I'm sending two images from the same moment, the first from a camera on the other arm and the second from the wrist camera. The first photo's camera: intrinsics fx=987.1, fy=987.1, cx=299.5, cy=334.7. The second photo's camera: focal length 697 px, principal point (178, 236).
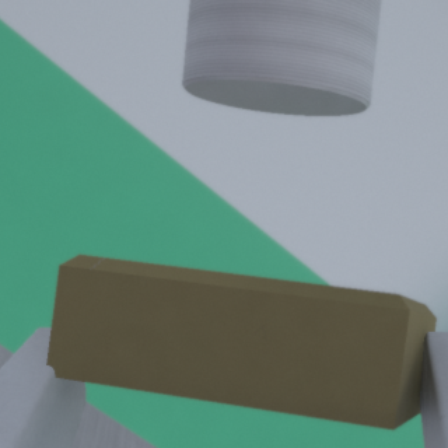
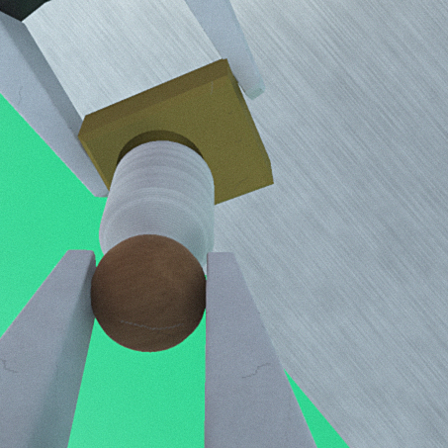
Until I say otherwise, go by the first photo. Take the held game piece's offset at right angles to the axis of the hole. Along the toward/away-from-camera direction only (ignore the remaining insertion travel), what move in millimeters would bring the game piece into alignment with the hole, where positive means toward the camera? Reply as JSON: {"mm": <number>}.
{"mm": -5.7}

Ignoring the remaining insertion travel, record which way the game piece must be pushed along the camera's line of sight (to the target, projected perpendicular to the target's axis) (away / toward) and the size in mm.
Away, 5.7 mm

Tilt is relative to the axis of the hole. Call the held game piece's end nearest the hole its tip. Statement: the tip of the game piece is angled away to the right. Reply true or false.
true

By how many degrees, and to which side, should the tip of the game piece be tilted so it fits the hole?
1.8° to the left

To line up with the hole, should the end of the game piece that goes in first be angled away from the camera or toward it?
toward

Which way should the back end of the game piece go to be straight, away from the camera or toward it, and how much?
Away from the camera, 2.6 degrees.

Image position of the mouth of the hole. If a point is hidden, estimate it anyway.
(303, 286)

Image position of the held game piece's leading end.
(276, 99)

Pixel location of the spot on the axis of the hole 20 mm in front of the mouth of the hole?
(320, 154)

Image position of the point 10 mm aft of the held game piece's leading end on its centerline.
(283, 29)

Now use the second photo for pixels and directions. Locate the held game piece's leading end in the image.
(163, 187)

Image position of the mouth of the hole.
(160, 171)

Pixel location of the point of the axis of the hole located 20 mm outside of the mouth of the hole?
(156, 204)

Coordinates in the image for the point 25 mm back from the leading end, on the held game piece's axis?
(157, 233)

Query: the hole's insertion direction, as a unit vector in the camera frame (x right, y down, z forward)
[0.04, -0.55, 0.83]

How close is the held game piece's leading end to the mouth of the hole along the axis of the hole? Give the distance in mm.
26.0 mm

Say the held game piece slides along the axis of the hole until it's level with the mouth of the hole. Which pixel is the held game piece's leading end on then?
(168, 144)

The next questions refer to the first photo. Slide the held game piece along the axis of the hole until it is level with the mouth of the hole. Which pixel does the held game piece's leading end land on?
(252, 278)

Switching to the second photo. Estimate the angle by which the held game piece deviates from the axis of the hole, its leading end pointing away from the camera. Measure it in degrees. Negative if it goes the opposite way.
3.1

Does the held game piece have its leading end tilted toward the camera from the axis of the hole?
no
